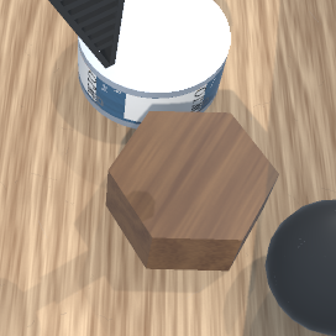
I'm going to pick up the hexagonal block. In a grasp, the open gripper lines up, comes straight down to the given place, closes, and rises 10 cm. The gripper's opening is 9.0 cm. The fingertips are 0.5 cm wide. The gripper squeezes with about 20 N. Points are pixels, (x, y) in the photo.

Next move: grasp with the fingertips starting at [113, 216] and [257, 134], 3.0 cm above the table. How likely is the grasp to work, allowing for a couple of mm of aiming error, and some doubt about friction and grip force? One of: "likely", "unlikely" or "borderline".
likely
